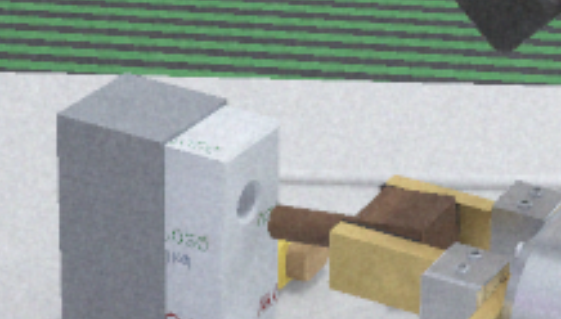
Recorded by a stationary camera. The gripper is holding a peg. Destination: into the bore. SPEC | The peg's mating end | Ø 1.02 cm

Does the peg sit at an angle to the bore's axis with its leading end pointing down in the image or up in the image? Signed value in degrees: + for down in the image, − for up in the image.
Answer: 6
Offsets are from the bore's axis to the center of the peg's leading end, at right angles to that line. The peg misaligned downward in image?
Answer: Yes
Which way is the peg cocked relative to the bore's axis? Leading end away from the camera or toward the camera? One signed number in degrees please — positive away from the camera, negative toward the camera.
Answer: 2
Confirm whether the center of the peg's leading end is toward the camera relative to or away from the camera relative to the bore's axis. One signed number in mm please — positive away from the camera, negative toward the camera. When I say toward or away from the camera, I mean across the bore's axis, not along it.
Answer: 11
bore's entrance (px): (249, 202)
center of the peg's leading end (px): (276, 221)
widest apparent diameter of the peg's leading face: 35 px
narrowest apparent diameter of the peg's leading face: 17 px
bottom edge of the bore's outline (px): (244, 220)
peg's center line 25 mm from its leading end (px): (352, 233)
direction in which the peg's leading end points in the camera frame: [-0.92, -0.09, 0.39]
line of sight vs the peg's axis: 61°
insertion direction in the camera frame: [-0.91, -0.20, 0.37]
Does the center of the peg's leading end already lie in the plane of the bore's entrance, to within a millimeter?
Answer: no
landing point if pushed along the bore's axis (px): (262, 217)
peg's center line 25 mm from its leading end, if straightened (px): (351, 242)
